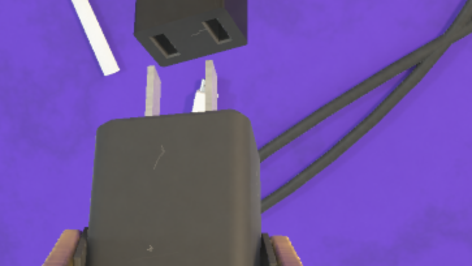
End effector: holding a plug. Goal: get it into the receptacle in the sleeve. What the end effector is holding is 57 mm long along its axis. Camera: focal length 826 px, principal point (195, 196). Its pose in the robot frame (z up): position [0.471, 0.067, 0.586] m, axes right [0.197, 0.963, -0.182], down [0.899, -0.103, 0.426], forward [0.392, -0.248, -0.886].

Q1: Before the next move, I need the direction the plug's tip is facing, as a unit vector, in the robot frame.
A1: [-0.63, 0.00, -0.78]
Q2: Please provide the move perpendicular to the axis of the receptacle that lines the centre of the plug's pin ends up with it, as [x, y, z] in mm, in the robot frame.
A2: [-1.6, 2.3, 1.3]
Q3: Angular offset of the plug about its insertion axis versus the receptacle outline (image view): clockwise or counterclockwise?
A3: clockwise
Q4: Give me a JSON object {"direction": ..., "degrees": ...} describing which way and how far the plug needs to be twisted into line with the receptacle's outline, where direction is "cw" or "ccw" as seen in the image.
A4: {"direction": "ccw", "degrees": 15}
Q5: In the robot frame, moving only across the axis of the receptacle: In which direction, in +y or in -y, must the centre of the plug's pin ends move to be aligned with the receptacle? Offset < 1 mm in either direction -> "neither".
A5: +y
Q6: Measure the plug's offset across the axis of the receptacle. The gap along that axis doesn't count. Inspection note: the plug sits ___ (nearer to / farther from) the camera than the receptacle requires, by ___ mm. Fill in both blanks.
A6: Farther from, 2.6 mm
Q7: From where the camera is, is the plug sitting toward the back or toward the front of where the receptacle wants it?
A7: back
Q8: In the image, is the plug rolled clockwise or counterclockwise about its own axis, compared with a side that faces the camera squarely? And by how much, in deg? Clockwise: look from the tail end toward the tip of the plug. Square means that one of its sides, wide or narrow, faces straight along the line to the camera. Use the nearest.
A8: Counterclockwise, 13°
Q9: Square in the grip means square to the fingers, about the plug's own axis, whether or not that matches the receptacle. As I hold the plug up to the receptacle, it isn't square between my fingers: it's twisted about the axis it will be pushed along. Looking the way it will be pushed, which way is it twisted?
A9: Counterclockwise
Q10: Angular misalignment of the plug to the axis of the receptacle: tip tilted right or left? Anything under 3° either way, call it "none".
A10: none
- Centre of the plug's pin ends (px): (182, 70)
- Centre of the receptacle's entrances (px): (191, 38)
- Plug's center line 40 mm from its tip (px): (177, 238)
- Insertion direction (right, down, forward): [0.02, -0.90, 0.45]
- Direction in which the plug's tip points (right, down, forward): [0.02, -0.90, 0.45]
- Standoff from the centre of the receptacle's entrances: 6.5 mm
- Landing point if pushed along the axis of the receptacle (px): (183, 46)
